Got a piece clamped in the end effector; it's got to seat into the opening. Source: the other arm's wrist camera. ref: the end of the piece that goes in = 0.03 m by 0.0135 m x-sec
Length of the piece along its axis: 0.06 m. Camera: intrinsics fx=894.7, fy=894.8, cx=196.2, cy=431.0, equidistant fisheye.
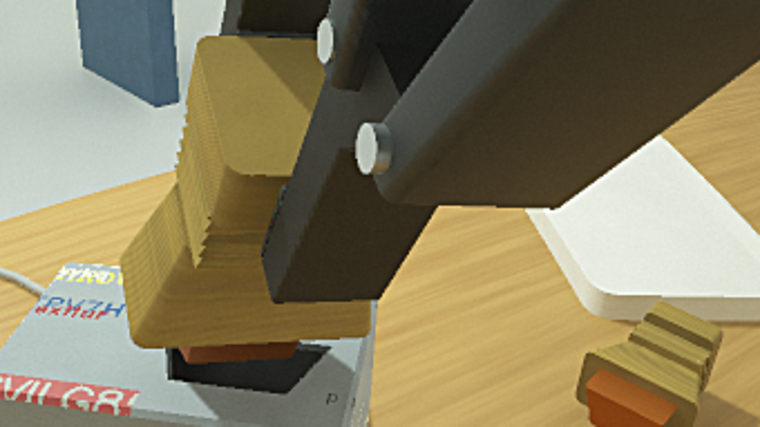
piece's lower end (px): [233, 332]
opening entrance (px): [237, 360]
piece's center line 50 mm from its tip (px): [294, 150]
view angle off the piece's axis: 35°
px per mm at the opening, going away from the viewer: 3.0
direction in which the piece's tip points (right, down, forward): [-0.15, 0.45, 0.88]
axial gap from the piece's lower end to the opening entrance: 6.6 mm
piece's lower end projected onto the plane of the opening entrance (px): [234, 359]
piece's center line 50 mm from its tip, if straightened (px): [221, 83]
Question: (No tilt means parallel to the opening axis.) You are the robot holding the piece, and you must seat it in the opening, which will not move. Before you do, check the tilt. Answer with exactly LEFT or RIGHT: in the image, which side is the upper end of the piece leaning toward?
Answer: RIGHT
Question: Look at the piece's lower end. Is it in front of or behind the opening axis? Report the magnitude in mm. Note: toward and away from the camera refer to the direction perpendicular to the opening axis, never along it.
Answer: behind, 0.3 mm
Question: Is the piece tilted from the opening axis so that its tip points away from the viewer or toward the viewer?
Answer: away
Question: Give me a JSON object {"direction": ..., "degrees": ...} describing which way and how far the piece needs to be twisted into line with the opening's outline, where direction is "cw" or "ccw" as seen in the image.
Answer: {"direction": "cw", "degrees": 26}
